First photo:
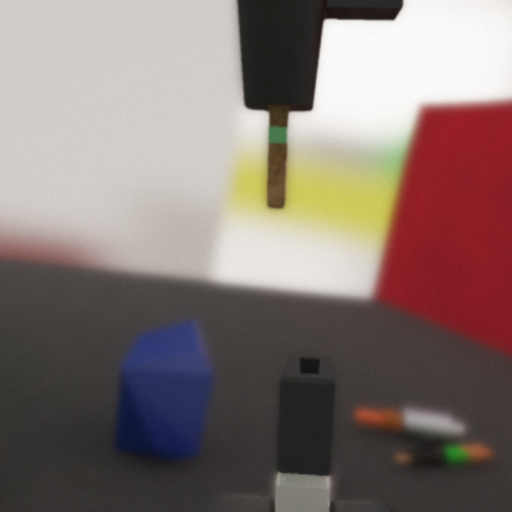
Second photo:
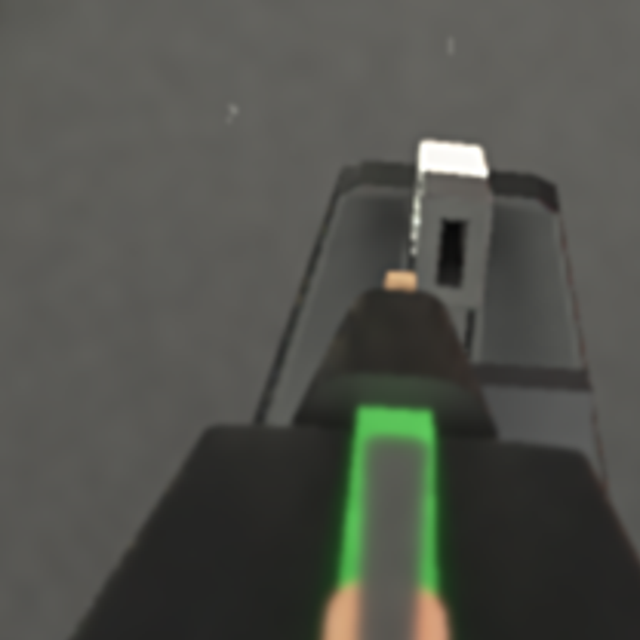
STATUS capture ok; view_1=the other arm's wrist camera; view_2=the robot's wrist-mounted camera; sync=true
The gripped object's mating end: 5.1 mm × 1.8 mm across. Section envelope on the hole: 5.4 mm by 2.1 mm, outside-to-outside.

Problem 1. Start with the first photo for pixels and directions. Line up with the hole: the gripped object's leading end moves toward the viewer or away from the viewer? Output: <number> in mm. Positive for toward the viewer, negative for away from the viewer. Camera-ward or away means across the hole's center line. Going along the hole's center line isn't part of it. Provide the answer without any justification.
0
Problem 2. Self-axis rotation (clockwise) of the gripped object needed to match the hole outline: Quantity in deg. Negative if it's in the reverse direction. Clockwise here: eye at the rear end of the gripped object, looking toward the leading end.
3
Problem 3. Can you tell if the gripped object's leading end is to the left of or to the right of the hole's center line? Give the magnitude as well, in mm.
4 mm left
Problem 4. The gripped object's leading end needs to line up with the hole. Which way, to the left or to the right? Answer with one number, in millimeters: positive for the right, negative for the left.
4
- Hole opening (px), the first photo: (309, 365)
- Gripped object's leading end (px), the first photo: (276, 208)
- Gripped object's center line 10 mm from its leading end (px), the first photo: (279, 97)
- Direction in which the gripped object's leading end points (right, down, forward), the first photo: [-0.03, 0.96, 0.27]
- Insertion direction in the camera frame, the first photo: [-0.03, 0.97, 0.25]
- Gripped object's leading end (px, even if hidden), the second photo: (399, 307)
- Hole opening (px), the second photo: (451, 253)
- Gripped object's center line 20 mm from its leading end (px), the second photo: (394, 419)
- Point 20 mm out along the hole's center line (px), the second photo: (458, 332)
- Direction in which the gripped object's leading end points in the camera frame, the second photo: [0.07, -0.09, 0.99]
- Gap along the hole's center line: 16 mm
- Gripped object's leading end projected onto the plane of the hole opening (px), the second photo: (402, 248)
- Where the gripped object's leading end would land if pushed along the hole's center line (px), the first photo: (272, 363)
